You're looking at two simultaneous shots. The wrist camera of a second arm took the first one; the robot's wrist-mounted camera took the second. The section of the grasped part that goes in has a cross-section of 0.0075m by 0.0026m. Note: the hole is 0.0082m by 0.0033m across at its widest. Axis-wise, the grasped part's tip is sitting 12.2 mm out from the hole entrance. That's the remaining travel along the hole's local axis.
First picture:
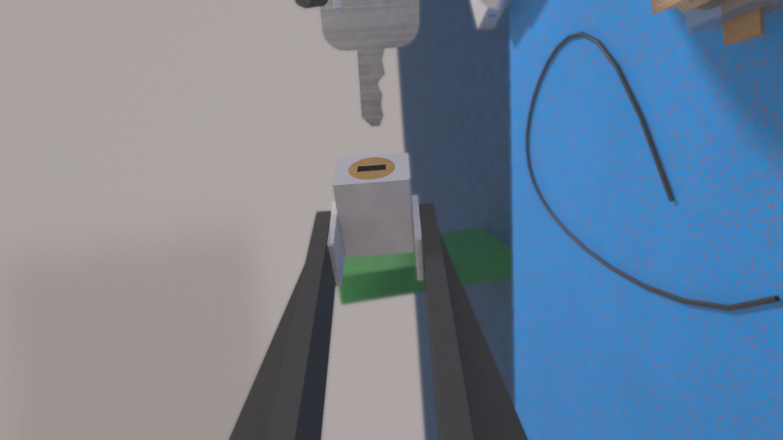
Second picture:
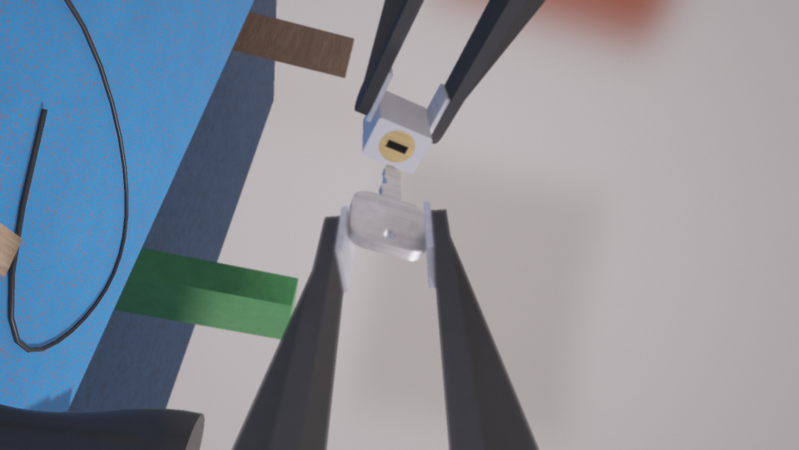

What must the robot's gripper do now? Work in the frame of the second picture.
Tilt the grasped part's back end 2.2° to the right and 2.3° further from the camera, pivoting on its tip. Roll it 6.5° clockwise, as seen from its back end. Move the grasped part 3.2 mm to the right and 1.2 mm nearer to the camera. Then guide it straight in.
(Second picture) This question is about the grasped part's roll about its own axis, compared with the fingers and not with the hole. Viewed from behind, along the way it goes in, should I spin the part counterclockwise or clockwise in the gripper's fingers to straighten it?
counterclockwise
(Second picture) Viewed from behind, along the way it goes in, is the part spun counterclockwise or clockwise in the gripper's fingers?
clockwise
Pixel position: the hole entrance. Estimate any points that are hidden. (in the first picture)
(371, 168)
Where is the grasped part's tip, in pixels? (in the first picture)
(375, 124)
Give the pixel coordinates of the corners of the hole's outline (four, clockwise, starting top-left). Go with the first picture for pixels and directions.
(357, 166), (385, 164), (385, 169), (357, 172)
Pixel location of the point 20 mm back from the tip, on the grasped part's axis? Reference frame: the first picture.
(371, 51)
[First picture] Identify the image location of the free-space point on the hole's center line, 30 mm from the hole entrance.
(359, 63)
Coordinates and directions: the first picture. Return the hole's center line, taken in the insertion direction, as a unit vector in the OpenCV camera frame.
[0.08, 0.83, 0.55]
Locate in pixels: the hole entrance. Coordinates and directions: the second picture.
(397, 146)
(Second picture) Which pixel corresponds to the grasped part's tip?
(389, 168)
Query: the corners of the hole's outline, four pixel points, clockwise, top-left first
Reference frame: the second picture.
(388, 139), (408, 147), (404, 154), (385, 146)
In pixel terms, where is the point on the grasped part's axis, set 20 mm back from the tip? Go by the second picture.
(388, 199)
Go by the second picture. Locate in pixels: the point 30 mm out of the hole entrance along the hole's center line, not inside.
(400, 194)
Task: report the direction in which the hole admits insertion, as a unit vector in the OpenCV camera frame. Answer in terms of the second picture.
[-0.04, -0.63, 0.78]
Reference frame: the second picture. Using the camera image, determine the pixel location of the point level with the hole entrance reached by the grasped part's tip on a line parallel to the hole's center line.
(388, 150)
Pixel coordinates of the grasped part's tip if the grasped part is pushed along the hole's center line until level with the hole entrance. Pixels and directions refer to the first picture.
(379, 163)
